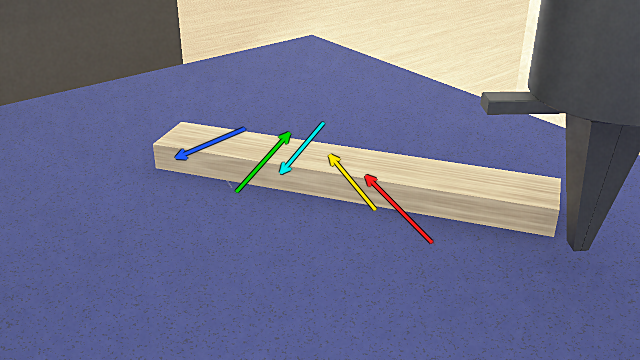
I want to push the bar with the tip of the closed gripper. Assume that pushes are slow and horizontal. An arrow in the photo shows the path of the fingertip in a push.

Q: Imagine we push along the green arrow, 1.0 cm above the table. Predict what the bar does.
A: It slides, and turns clockwise by about 25° (seen from above).
